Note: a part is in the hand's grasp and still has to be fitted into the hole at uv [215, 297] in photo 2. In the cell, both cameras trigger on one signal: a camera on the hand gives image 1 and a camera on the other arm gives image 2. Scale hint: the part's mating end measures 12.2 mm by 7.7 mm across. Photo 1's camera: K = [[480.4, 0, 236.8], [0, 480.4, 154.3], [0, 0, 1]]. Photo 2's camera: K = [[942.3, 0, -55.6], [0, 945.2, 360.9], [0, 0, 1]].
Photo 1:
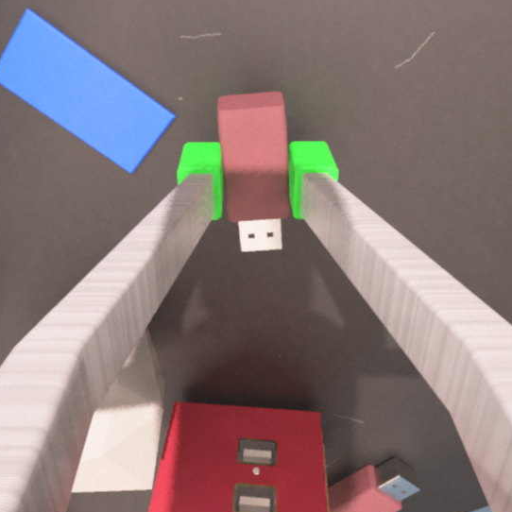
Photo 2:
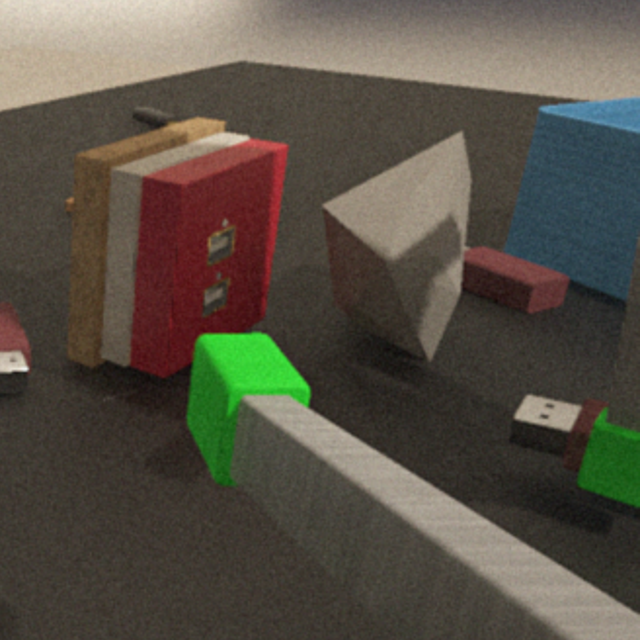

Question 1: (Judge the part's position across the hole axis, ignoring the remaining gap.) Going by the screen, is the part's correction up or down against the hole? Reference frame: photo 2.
The correction is up on the screen.
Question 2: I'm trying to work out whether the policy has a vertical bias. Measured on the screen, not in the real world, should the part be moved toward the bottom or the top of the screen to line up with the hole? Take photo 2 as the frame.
Top
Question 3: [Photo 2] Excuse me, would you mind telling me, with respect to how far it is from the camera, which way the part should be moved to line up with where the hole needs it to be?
Nearer the camera
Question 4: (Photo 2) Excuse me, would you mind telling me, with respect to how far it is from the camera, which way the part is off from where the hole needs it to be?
Too far from the camera
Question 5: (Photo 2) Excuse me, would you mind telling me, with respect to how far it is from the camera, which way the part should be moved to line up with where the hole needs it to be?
Nearer the camera
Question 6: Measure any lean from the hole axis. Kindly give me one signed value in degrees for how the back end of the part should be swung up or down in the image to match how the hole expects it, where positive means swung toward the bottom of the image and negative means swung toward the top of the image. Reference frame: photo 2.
+4.3°
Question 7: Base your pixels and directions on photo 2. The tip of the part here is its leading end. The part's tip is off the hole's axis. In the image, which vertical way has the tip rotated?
Down
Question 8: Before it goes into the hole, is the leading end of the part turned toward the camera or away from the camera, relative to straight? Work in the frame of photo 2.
toward
